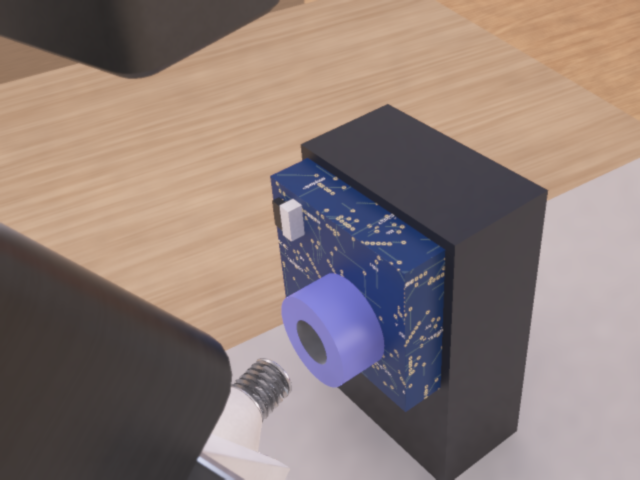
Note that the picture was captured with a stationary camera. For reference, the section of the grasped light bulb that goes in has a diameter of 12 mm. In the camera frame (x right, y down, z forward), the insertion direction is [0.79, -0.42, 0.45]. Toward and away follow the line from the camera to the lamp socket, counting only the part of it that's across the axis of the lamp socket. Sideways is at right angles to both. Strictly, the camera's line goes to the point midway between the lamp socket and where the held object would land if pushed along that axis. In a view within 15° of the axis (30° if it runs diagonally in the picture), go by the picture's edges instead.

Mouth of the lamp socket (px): (311, 342)
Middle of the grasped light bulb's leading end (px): (274, 375)
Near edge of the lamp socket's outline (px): (319, 337)
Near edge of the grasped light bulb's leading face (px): (284, 369)
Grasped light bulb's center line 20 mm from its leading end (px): (220, 429)
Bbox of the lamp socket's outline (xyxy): [296, 320, 326, 364]
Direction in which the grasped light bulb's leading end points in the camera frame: [0.60, -0.53, 0.61]
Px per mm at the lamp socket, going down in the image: 4.0
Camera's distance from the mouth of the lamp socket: 20.6 cm
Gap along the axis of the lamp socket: 12 mm
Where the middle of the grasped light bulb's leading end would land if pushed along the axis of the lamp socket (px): (312, 352)
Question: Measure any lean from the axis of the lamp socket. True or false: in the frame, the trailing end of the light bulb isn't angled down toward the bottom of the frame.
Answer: False
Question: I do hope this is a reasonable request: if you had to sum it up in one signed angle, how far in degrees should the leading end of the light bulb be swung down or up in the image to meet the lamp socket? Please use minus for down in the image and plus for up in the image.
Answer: -11.8°
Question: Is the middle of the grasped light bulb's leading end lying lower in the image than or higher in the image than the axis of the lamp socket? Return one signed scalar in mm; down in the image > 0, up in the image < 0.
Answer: 2
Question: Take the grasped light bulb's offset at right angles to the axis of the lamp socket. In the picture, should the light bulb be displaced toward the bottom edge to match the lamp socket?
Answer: No
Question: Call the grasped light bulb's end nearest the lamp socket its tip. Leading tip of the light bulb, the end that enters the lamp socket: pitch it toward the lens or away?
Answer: Toward the lens
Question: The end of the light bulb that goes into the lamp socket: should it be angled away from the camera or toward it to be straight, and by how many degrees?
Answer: Toward the camera, 10.1°
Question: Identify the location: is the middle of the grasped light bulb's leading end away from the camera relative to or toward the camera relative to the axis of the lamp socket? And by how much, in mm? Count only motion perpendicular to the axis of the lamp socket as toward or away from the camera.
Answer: Away, 3 mm
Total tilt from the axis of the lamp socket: 15.5 degrees
